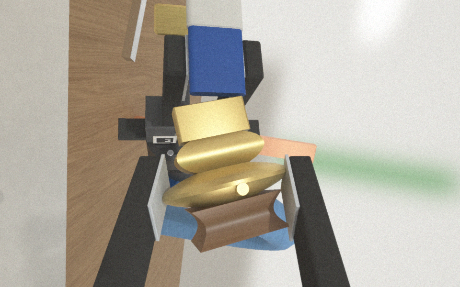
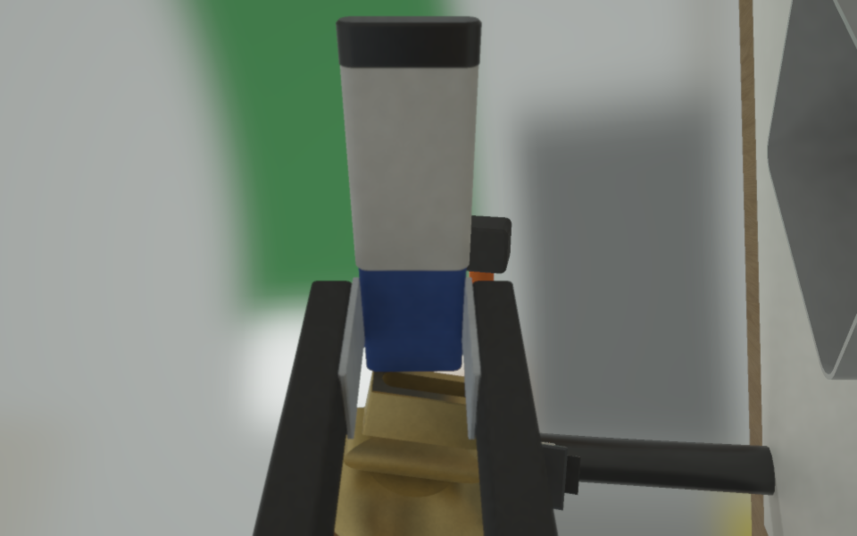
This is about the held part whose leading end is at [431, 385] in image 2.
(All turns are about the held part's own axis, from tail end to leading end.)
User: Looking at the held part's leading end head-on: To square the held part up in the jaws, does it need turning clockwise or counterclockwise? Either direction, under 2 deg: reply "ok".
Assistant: clockwise
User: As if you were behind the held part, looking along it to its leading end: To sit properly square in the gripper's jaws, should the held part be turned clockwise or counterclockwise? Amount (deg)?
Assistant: counterclockwise, 14 deg
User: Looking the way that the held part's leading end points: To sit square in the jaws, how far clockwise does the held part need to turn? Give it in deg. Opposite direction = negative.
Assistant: -14
